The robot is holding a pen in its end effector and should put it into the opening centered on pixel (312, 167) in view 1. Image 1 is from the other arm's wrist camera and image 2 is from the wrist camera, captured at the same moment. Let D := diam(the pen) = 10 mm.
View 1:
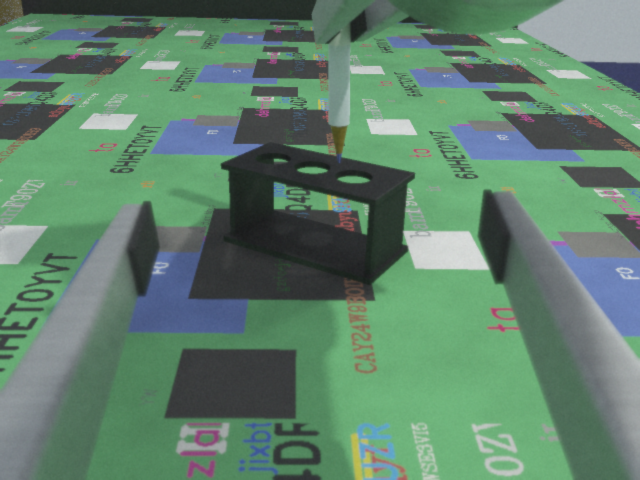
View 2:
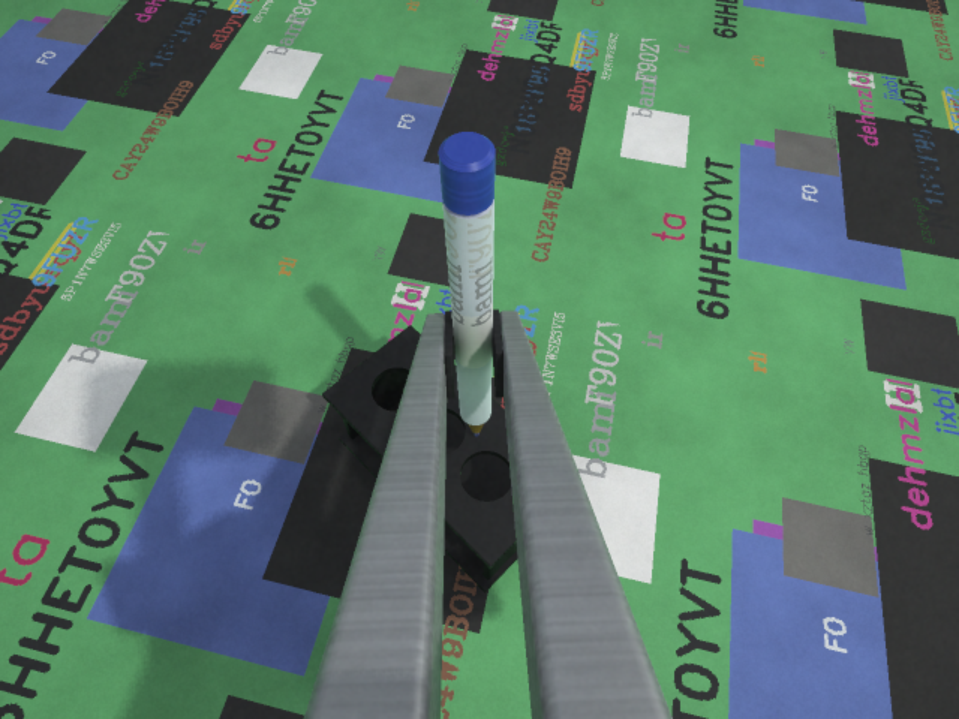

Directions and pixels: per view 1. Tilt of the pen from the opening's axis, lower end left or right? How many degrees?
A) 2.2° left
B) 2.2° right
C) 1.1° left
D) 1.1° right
B
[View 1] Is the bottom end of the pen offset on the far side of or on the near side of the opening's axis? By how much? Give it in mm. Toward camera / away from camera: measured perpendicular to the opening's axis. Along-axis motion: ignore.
1 mm to the far side
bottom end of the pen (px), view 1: (339, 162)
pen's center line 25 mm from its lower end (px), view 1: (339, 112)
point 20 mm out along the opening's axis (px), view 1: (313, 127)
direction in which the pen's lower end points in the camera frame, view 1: [0.01, 0.90, 0.44]
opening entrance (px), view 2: (439, 430)
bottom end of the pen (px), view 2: (476, 435)
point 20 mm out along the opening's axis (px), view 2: (438, 405)
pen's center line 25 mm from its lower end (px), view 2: (475, 403)
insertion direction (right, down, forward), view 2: [-0.03, 0.51, 0.86]
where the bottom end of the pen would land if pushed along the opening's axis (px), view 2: (476, 438)
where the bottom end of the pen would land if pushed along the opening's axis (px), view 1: (338, 167)
